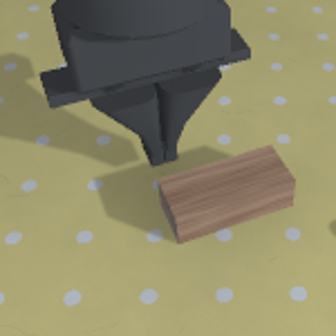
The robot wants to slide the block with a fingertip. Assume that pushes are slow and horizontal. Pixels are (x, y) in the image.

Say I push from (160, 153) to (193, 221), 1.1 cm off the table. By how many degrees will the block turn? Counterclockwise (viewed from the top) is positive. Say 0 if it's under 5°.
50
